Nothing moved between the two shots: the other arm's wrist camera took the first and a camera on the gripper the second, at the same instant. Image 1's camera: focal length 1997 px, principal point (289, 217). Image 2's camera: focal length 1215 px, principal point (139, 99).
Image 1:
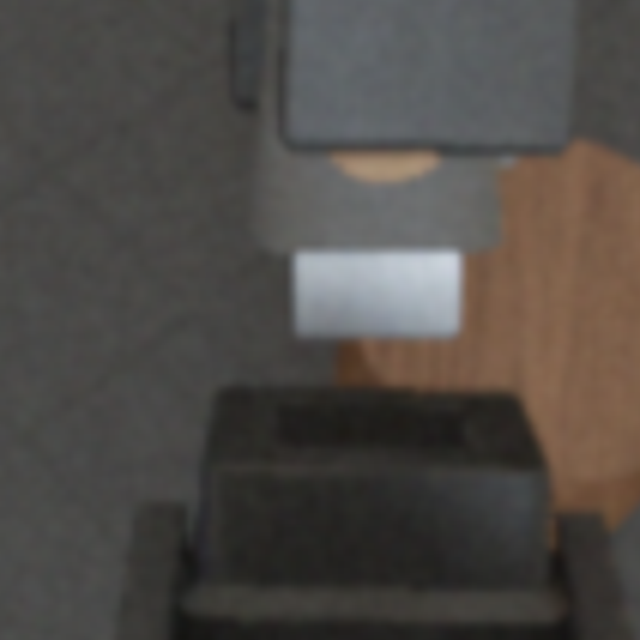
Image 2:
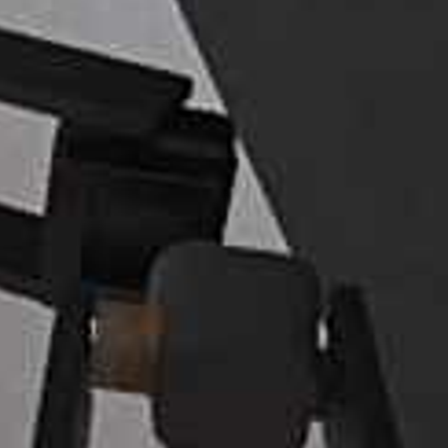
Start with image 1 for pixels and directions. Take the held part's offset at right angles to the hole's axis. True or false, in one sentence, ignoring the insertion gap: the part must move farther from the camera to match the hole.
False, it must not move farther from the camera.

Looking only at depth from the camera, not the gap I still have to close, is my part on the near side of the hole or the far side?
It's on the far side.
